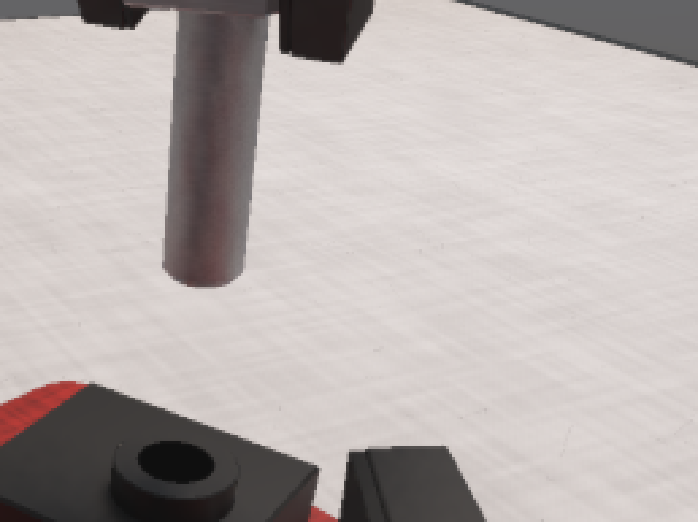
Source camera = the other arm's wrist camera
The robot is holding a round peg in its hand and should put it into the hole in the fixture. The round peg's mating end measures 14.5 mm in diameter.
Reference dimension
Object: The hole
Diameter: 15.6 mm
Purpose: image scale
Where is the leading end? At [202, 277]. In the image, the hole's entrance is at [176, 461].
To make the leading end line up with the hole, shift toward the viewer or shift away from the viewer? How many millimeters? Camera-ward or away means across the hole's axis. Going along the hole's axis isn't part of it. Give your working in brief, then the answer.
Leading end at [202, 277], hole at [176, 461]
Gap along the axis ≈ 39.4 mm
Pushed straight in, it lands at [178, 458]
Its miss has a component of 3.5 px away from the viewer
Scale that way ≈ 2.71 px/mm
Offset = 3.5 / 2.71 = 1.3 mm
Answer: 1.3 mm toward

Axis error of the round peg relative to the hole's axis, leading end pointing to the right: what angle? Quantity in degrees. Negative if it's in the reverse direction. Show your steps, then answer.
Leading end at [202, 277]
30 mm back along its center line: [215, 107]
If it were straight, that would be at [224, 109]
The difference has a component of 8.5 px to the left
At about 6.08 px/mm, that's 8.5 / 6.08 = 1.4 mm
Its top leans asin(1.4 / 30) = 3° that way, so its leading end points to the right
Answer: 3
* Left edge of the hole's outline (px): [137, 456]
